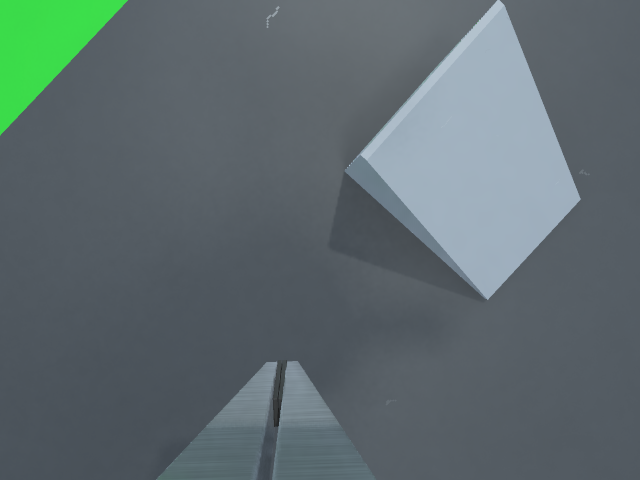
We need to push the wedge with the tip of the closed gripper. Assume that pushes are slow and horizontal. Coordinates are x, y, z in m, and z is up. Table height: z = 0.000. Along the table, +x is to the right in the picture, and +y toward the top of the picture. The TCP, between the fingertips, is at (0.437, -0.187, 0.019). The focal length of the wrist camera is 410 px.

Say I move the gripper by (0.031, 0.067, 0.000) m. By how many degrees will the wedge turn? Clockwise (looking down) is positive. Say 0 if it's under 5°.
18

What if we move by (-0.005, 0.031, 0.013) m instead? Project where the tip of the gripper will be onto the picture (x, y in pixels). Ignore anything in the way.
(261, 285)
